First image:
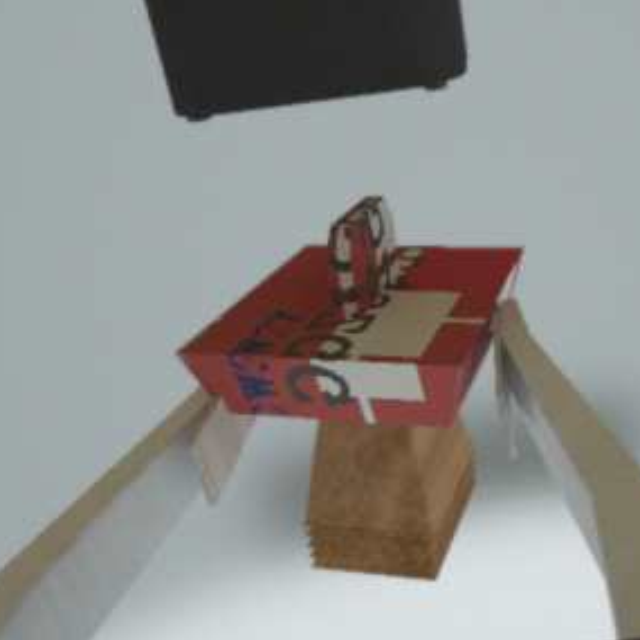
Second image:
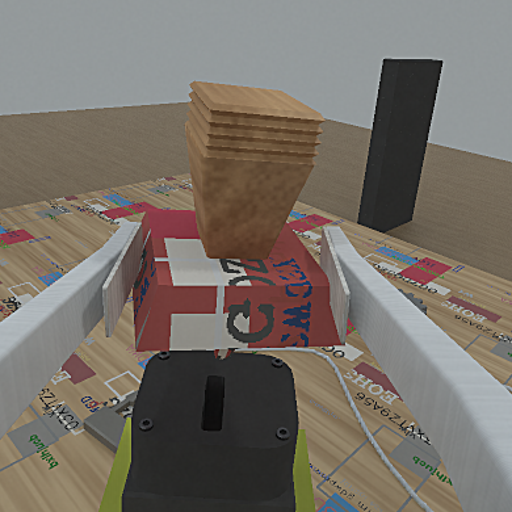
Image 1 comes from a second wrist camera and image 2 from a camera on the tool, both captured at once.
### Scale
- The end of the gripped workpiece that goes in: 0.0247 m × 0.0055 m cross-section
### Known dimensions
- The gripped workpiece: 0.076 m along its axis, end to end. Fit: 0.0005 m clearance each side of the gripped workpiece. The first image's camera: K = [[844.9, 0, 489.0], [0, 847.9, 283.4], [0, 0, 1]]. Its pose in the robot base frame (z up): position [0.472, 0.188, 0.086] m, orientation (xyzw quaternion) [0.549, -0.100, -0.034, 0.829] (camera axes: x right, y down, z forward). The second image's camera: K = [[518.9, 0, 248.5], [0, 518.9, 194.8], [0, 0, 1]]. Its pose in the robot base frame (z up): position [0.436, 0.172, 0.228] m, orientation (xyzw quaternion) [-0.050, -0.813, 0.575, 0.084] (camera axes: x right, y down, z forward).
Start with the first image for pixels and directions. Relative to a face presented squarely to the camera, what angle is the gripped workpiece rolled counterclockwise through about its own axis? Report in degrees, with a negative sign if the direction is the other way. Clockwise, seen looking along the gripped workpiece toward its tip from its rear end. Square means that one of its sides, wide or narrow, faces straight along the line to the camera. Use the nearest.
23
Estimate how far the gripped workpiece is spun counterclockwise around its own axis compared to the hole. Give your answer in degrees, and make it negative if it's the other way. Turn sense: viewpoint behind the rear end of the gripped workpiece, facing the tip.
14
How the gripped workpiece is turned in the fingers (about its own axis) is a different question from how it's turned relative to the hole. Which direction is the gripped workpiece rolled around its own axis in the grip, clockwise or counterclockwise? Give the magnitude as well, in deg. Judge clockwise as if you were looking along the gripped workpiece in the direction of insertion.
14 degrees counterclockwise
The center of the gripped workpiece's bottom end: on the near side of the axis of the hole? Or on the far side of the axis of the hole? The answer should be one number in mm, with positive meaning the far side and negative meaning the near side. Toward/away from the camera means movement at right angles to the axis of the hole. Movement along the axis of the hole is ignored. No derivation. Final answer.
-0.9
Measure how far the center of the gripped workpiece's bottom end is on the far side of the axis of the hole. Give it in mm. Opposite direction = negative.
-0.9
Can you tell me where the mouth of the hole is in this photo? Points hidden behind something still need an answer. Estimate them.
[333, 84]
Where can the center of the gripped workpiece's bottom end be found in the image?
[358, 210]
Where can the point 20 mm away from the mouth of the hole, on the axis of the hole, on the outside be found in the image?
[353, 187]
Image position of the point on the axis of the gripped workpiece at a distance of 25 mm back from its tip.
[373, 325]
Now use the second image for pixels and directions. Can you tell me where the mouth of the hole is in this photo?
[213, 401]
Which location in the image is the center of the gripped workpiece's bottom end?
[217, 339]
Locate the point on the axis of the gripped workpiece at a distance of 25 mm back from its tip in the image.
[227, 267]
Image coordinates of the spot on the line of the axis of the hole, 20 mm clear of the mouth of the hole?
[217, 349]
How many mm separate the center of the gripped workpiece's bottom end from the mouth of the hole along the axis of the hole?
24.6 mm
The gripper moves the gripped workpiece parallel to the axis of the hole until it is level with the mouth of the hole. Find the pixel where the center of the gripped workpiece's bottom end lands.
[212, 403]
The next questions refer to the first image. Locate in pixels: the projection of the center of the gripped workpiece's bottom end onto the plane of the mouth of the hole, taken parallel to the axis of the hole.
[333, 85]
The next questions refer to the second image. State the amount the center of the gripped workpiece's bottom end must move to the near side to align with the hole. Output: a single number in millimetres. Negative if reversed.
-0.9
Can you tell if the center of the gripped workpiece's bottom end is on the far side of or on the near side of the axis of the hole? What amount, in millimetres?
0.9 mm to the near side
